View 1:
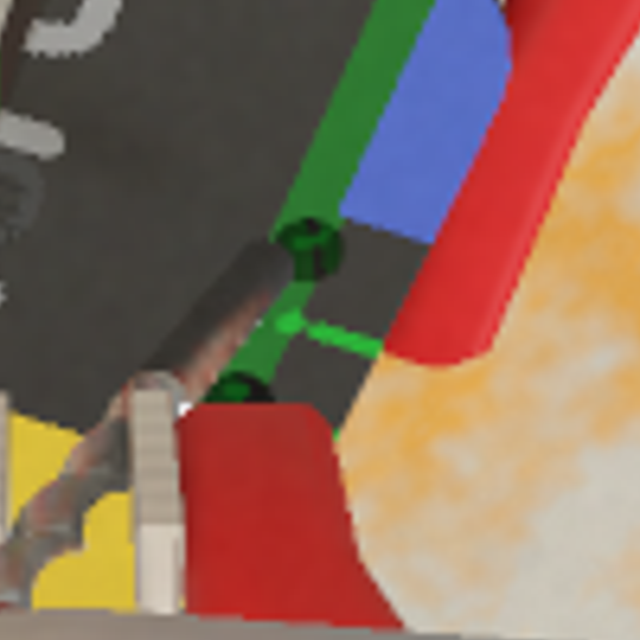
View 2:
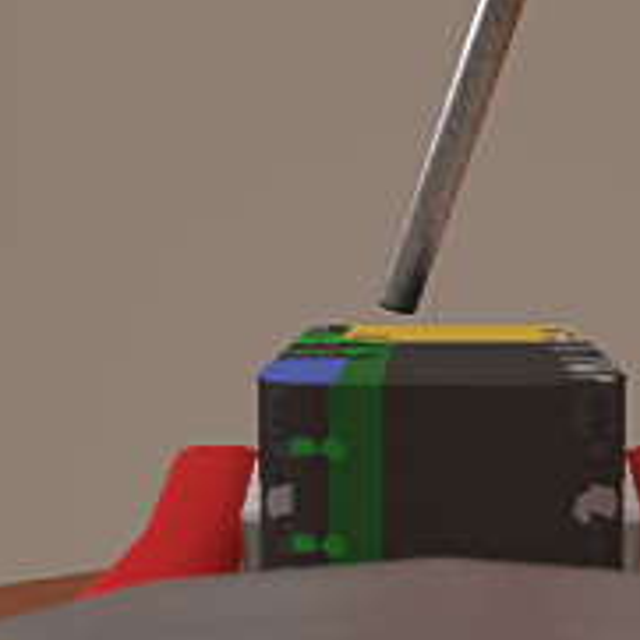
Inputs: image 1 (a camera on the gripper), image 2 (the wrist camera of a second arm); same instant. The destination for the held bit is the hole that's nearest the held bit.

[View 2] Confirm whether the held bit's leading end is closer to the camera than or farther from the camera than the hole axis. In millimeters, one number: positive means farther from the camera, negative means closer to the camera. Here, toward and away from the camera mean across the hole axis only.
0
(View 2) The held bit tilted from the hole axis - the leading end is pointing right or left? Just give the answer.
Left
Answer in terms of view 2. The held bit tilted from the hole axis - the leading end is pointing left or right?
Left
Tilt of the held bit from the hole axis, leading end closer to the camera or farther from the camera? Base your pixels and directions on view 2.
Farther
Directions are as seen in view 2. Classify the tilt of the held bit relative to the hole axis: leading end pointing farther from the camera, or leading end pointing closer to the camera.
Farther
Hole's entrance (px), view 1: (307,251)
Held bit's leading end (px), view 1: (266,265)
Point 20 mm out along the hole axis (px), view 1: (331,433)
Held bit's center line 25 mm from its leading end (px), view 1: (164,391)
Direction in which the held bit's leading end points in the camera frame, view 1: [0.27, -0.32, 0.91]
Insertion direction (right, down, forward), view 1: [0.00, -0.55, 0.83]
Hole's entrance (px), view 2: (359,355)
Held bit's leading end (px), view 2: (394,308)
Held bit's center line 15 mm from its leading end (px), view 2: (457,127)
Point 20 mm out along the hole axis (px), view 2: (357,99)
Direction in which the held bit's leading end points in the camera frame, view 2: [-0.33, 0.90, 0.28]
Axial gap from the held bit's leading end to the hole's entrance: 4 mm
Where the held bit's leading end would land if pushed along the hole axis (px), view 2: (395,356)
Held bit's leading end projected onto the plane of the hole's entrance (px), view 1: (263,233)
